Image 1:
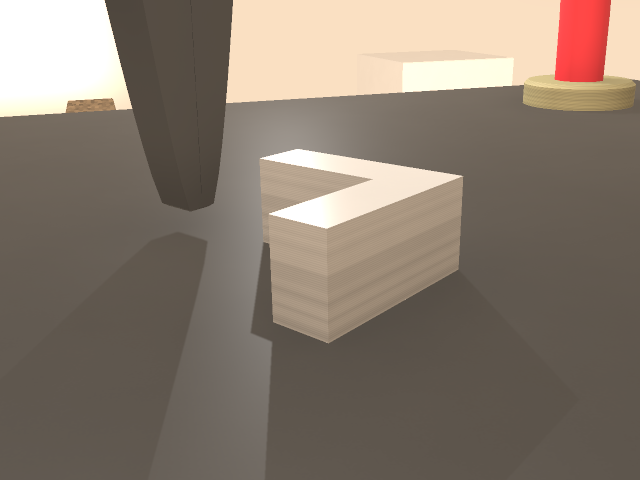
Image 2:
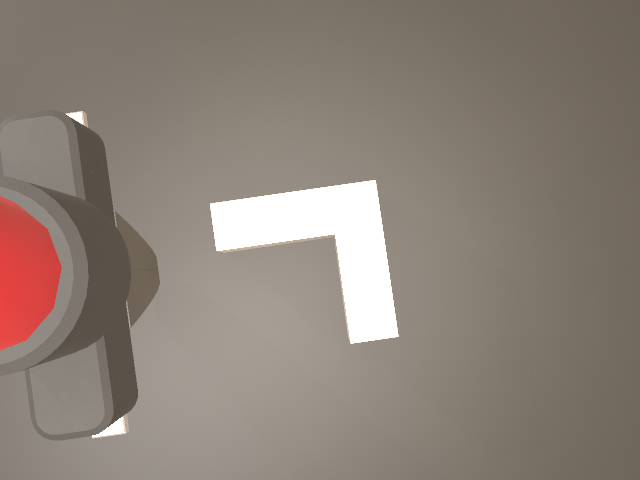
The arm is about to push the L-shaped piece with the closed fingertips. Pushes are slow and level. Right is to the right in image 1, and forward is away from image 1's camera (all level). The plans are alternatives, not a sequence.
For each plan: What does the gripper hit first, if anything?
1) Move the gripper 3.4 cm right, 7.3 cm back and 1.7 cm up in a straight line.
Nothing
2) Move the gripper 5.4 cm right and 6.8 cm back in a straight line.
The L-shaped piece
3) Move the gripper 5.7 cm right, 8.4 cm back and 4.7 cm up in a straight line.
Nothing
